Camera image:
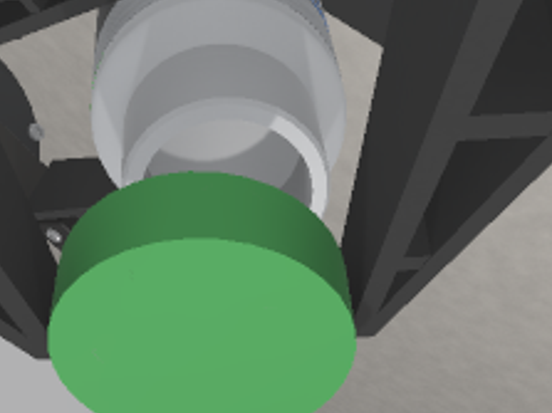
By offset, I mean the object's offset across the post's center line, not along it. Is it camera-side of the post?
Yes.
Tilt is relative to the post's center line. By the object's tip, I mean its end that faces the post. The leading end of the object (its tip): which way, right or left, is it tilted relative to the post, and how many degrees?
Right, 2°
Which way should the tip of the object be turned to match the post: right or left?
Left
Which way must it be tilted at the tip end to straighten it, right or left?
left
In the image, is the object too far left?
Yes
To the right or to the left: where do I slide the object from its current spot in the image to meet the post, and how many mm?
To the right, 5 mm
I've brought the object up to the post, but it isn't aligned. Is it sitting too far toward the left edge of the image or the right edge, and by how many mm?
The left edge, 5 mm
